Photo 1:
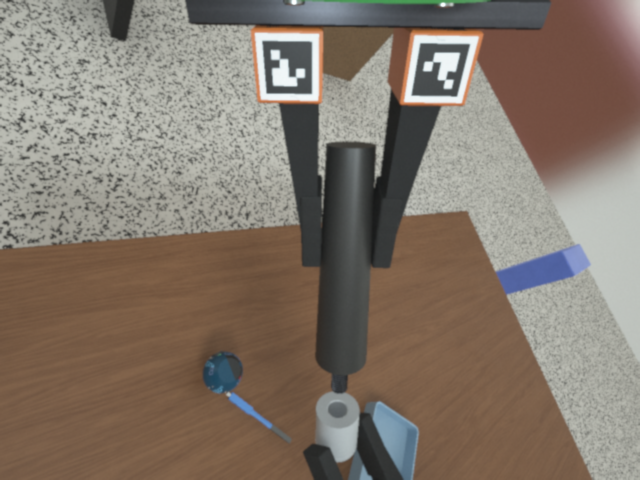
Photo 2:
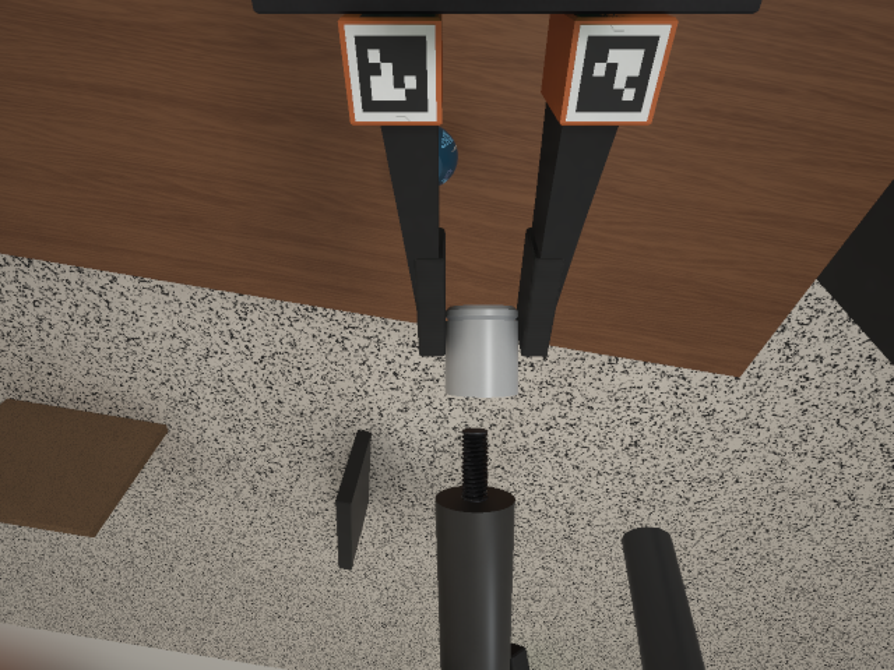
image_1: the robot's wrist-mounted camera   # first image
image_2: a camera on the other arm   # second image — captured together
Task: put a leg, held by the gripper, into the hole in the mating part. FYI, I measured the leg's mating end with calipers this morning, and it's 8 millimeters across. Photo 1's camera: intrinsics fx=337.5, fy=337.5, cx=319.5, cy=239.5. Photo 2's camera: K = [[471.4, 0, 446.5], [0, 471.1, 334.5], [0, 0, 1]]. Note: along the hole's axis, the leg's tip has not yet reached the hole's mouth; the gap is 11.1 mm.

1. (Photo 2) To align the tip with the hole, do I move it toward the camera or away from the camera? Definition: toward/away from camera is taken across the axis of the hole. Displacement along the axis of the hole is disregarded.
Toward
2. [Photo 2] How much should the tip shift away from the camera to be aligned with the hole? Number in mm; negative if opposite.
-1.4
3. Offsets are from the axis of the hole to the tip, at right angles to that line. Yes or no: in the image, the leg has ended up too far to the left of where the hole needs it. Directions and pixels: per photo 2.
Yes
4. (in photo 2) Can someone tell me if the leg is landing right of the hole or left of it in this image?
It's landing left of it.
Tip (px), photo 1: (339, 387)
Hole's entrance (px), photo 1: (337, 408)
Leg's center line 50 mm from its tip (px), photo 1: (343, 300)
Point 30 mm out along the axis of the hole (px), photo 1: (340, 361)
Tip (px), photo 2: (474, 430)
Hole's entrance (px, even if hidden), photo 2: (481, 392)
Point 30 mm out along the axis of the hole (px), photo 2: (481, 496)
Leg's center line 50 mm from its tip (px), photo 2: (474, 600)
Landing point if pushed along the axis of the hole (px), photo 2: (474, 392)
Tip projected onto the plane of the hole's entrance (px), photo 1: (338, 404)
